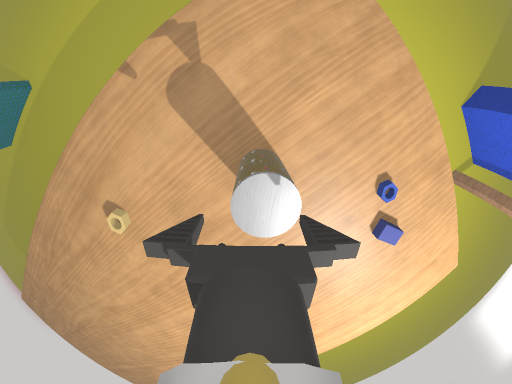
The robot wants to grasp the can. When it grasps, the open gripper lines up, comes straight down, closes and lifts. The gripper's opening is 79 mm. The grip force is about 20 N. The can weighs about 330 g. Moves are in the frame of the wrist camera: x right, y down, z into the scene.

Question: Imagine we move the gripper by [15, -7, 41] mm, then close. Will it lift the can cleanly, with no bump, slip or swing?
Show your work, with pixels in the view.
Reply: Open fingertips: [227, 206] and [305, 207]
Their height above the table: 106 mm
Way in: clear.
The fingers overlap it by 16 mm from their tips.
Width at the pads: 65 mm
Once gripped, the pads press on it about 5° from head-on.
Weight: about 330 g
Center of mass: [263, 185], 8 mm horizontally from the middle of where it's gripped
The pads can hold that.
Answer: Yes.
